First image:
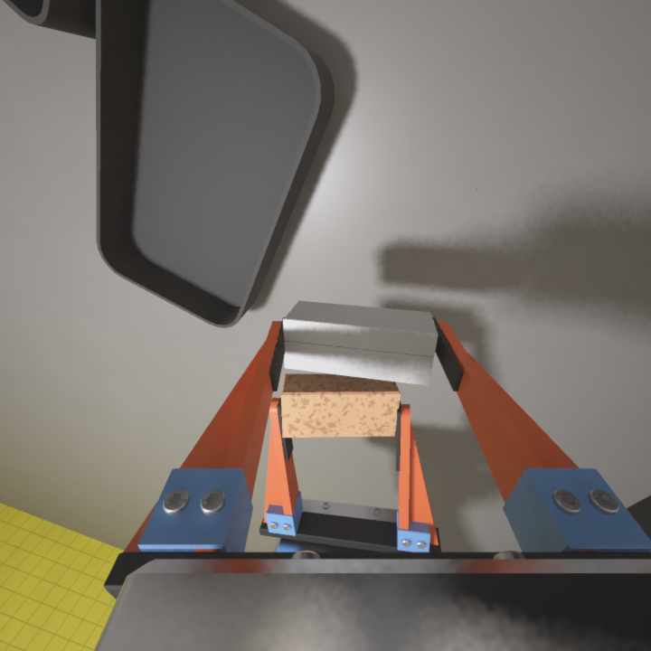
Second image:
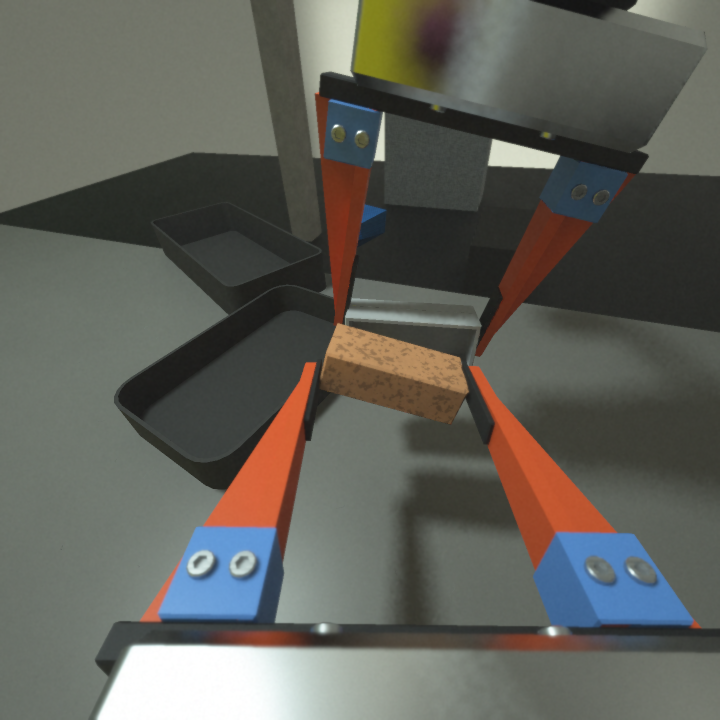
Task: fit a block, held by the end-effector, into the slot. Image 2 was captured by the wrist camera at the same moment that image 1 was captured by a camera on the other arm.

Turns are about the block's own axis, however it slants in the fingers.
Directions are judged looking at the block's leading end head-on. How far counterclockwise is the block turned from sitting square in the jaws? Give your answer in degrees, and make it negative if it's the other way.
13
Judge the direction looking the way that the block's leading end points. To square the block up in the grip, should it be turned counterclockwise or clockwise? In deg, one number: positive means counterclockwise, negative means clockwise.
13
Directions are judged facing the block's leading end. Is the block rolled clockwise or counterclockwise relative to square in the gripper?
counterclockwise
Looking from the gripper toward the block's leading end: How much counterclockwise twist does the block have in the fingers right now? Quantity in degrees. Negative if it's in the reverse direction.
-13
